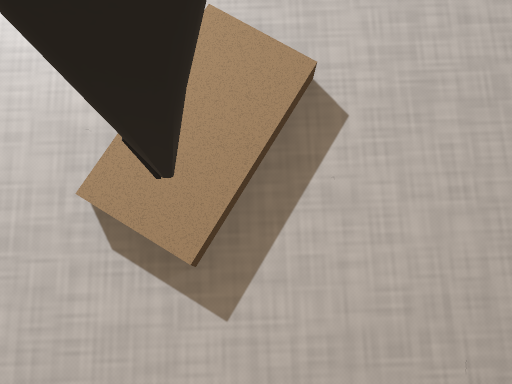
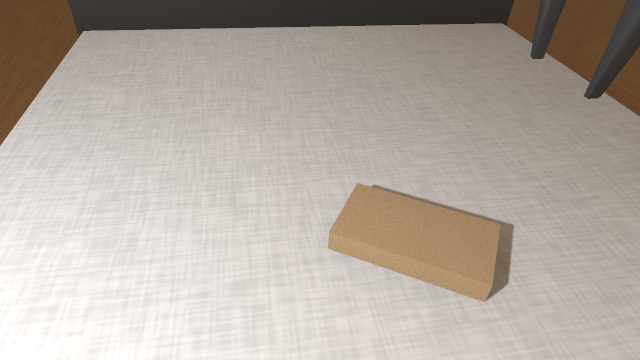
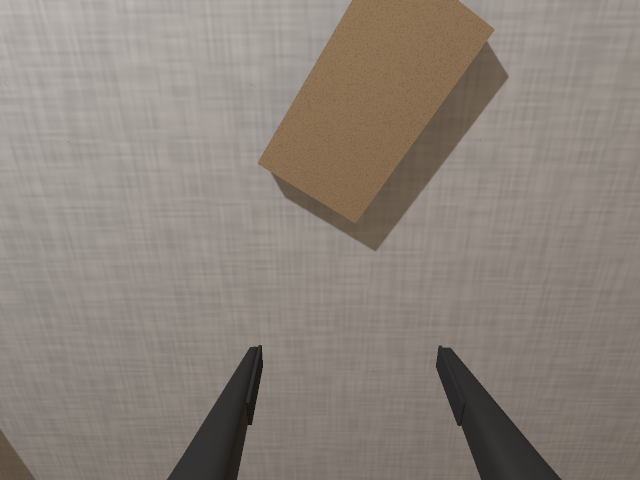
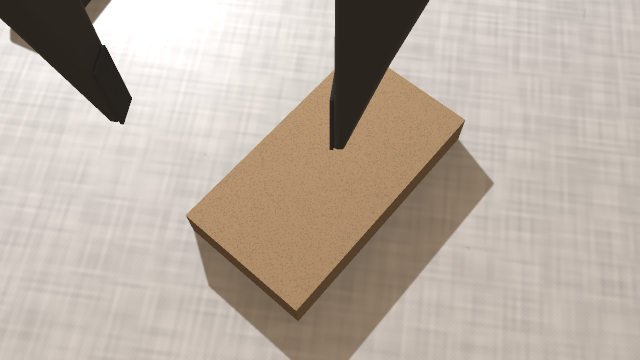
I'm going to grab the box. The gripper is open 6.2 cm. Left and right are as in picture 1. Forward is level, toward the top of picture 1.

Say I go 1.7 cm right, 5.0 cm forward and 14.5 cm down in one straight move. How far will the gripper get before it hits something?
All the way
